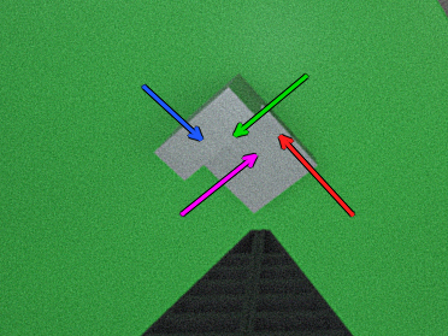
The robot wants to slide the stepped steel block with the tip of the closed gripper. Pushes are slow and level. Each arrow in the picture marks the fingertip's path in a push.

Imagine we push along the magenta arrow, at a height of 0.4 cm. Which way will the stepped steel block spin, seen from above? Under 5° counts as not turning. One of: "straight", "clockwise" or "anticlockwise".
anticlockwise

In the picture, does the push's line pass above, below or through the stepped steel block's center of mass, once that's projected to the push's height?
Below it

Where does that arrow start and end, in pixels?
From (182, 214) to (254, 156)
